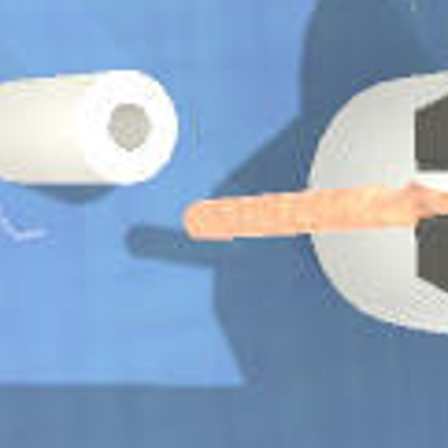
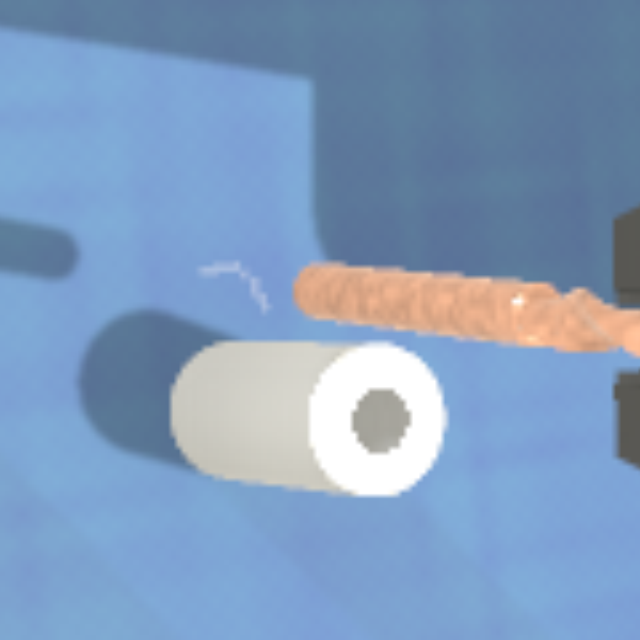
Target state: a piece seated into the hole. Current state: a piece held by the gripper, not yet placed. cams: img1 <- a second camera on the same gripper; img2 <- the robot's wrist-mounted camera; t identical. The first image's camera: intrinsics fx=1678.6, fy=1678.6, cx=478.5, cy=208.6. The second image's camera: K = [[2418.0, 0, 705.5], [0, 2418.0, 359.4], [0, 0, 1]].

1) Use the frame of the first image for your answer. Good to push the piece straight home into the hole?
Not yet. Swing the piece's rear end 3° down in the image, pivoting on its leading end. Move the piece 8.9 mm up in the image and 6.0 mm toward the camera. Then push it straight in.
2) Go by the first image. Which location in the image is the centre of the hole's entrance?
(129, 126)
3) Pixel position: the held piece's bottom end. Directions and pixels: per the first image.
(198, 220)
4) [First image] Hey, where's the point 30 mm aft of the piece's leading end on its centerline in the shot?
(396, 205)
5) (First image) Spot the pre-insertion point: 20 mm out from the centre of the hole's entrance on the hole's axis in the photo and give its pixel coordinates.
(248, 121)
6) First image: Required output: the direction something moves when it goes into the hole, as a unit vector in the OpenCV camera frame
[-0.66, -0.01, 0.75]
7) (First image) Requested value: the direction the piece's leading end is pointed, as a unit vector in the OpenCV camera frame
[-0.66, 0.05, 0.75]
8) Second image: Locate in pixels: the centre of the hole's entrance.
(381, 420)
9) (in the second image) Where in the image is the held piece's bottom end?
(316, 290)
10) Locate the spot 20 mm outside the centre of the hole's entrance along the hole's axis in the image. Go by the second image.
(539, 432)
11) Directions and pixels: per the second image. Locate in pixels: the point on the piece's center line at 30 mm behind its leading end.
(560, 317)
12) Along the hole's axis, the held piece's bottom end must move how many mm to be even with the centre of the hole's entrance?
2.2 mm
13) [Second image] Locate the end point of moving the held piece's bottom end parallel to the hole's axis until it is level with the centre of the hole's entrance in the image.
(300, 291)
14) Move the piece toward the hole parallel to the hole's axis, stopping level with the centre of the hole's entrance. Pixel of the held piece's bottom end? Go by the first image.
(186, 220)
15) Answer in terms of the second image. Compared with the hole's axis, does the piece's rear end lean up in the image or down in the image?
Down
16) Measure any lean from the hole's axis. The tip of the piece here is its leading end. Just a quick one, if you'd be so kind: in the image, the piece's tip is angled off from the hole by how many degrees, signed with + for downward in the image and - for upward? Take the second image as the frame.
-3°
